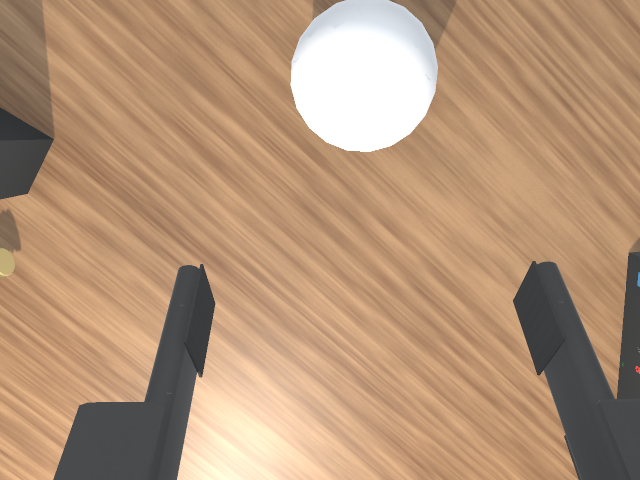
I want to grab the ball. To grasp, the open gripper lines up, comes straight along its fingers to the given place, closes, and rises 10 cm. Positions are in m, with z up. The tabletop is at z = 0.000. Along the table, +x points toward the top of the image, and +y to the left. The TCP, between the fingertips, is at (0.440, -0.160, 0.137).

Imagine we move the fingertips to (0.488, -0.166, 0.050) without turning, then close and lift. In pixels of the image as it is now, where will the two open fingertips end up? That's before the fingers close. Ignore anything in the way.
(269, 106) and (462, 104)

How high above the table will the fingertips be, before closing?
0.050 m

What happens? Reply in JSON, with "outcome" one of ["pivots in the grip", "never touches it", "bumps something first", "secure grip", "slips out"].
{"outcome": "slips out"}

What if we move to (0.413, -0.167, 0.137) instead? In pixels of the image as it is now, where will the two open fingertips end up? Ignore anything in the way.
(239, 381) and (537, 379)

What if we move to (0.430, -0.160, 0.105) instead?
(234, 281) and (478, 279)

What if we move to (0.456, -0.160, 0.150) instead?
(191, 230) and (553, 226)

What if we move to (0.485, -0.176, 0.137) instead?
(268, 97) and (610, 92)
